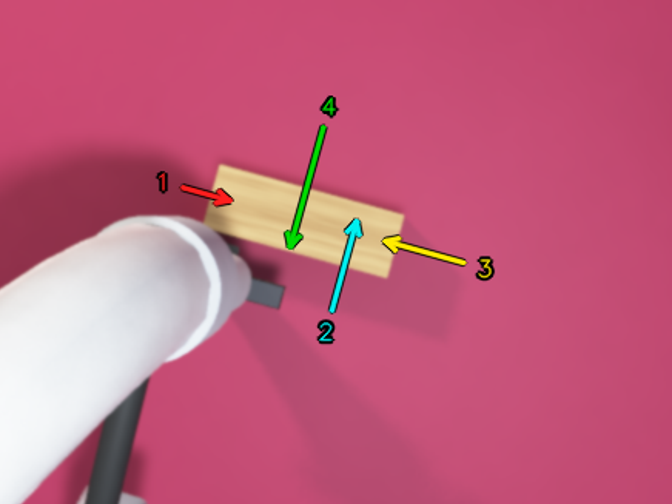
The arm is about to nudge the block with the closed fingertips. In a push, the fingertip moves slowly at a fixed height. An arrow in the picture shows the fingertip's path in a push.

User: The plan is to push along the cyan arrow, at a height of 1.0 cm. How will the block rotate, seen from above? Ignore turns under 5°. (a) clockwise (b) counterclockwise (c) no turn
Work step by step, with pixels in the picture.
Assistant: The push goes from (331, 310) to (356, 221).
In the picture, it goes mostly up.
The center of mass is at (304, 221).
The push's line passes right of the center of mass.
Pushing up, right of the center of mass, turns it counterclockwise.
Answer: b
